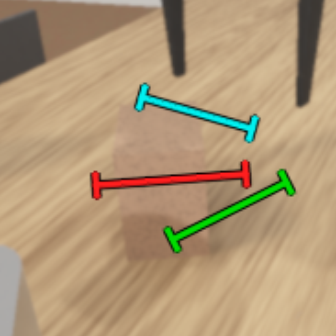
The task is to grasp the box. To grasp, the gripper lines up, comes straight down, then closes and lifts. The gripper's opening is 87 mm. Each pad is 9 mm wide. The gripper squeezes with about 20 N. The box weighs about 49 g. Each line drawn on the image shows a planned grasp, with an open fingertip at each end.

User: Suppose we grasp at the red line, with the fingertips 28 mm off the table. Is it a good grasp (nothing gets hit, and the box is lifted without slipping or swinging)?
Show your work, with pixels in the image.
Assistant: Open fingertips: (96, 185) and (245, 174)
Way in: clear.
The fingers overlap it by 36 mm from their tips.
Width at the pads: 45 mm
Once gripped, the pads press on it head-on.
Weight: about 49 g
Center of mass: (163, 178), 5 mm horizontally from the middle of where it's gripped
The pads can hold that.
Answer: Yes
